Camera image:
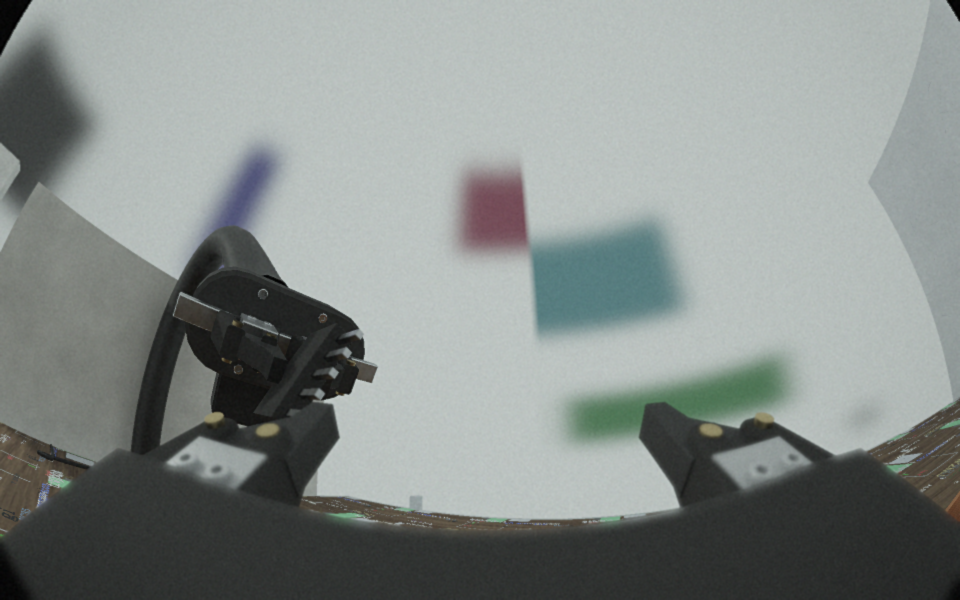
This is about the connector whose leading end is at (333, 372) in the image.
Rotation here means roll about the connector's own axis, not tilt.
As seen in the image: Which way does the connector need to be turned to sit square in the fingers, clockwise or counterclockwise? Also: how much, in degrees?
Counterclockwise, 25°
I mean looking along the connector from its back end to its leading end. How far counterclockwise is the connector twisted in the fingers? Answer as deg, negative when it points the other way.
25
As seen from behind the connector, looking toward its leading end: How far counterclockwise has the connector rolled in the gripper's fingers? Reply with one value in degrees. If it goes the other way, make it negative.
25
